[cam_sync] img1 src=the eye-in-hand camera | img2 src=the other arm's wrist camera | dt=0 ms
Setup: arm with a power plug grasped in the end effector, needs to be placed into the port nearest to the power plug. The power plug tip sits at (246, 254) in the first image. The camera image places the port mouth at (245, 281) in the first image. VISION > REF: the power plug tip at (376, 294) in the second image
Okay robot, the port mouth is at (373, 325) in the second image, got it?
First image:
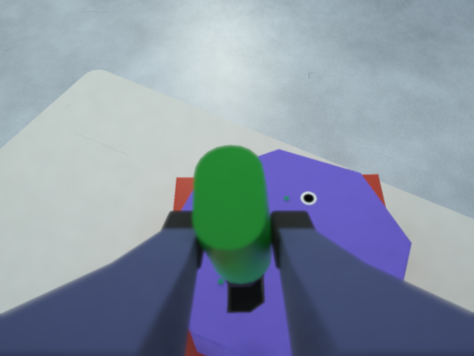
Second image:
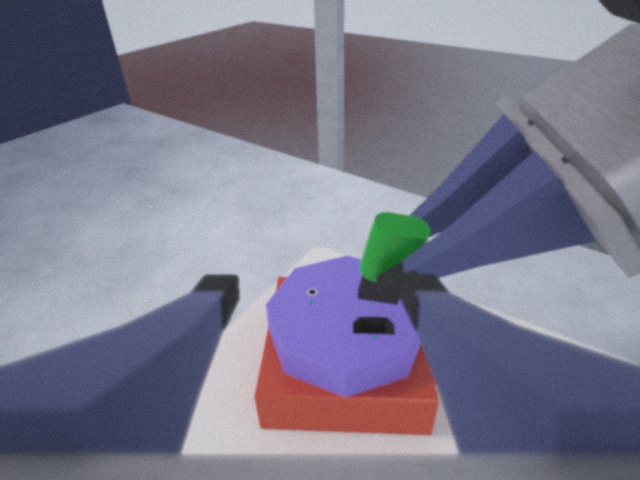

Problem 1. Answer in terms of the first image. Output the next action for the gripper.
Swing the power plug's rear end 4° right and 11° away from the camera, pivoting on its tip. Move the power plug 0.8 mm away from the camera. Then push it straight in.
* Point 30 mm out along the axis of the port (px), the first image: (244, 234)
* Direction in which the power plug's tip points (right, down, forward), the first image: [0.10, 0.44, 0.89]
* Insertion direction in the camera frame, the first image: [0.03, 0.60, 0.80]
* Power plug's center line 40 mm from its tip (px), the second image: (400, 229)
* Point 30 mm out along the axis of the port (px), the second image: (376, 279)
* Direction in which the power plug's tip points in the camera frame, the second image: [-0.16, 0.74, 0.65]
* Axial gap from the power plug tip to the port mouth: 20.3 mm
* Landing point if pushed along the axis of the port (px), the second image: (375, 324)
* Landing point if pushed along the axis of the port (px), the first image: (247, 283)

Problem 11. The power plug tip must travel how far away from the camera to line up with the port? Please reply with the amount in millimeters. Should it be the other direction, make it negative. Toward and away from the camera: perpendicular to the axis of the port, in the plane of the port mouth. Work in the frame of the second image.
-0.5
